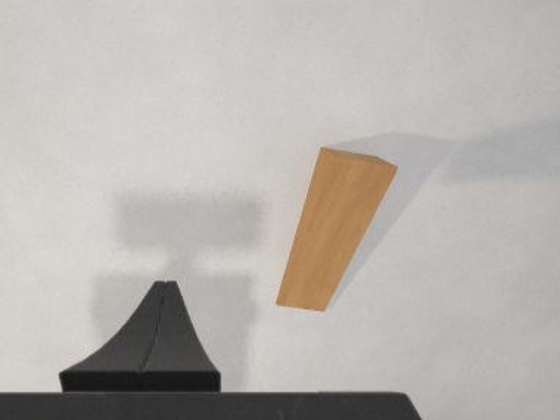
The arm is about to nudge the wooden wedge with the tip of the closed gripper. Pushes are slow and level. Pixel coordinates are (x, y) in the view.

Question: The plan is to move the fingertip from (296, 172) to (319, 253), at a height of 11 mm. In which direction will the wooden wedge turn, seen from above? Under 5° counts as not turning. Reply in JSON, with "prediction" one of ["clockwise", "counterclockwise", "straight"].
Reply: {"prediction": "counterclockwise"}
